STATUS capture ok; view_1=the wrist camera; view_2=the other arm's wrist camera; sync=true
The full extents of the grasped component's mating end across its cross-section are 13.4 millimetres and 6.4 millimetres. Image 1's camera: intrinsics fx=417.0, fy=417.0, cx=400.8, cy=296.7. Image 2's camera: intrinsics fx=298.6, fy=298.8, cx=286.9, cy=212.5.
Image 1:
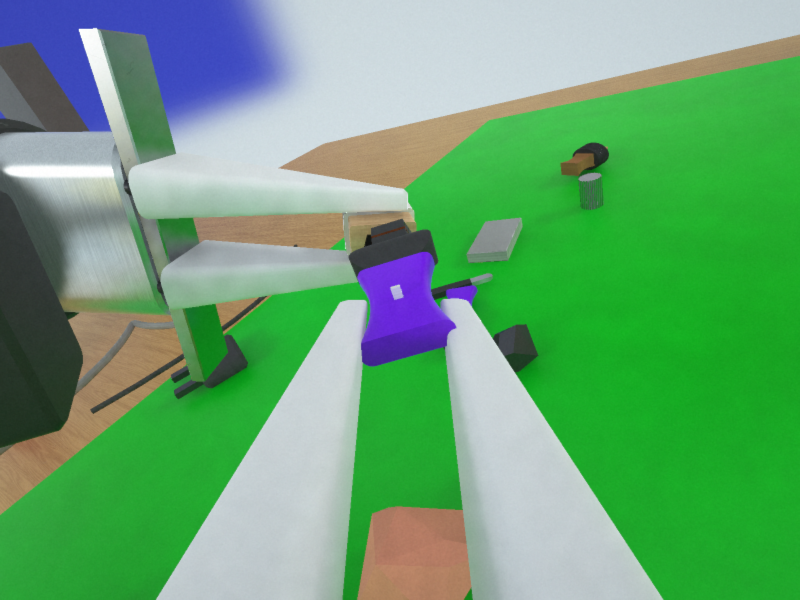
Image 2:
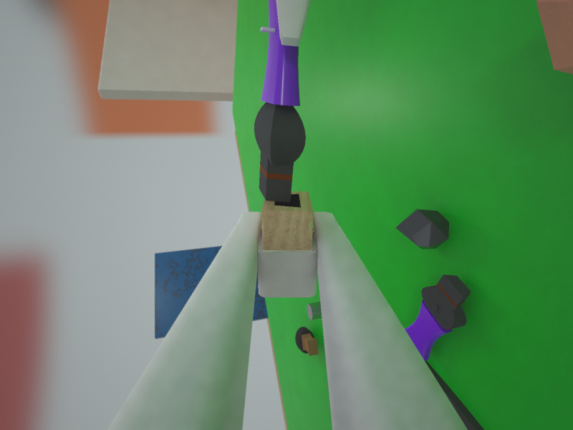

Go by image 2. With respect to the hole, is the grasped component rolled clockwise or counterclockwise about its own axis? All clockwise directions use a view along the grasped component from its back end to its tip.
Counterclockwise
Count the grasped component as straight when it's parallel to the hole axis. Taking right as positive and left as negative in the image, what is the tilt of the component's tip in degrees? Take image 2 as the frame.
-4.4°
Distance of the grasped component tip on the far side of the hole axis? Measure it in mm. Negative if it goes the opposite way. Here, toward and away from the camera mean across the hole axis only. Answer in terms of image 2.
1.8
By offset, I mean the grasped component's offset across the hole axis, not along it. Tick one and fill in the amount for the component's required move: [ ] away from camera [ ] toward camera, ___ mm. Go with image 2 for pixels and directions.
Toward camera, 1.8 mm
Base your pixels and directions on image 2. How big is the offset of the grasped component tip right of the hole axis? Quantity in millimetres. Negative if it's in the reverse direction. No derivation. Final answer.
-4.0
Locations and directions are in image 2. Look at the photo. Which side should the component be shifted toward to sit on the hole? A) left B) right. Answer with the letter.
B
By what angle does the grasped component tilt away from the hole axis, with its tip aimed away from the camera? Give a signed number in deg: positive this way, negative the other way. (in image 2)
4.3
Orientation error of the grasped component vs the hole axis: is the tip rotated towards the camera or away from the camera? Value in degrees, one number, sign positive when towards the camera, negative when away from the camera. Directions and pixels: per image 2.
-4.3
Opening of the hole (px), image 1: (384,244)
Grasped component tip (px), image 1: (389,232)
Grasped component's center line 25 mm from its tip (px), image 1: (396,272)
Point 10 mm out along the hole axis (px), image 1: (388,256)
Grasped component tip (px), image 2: (273,194)
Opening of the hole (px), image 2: (287,200)
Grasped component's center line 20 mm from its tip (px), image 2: (277,121)
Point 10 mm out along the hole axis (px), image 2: (287,164)
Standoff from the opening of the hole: 1.1 mm
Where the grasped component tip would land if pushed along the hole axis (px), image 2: (273,198)
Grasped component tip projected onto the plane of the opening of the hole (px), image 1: (389,231)
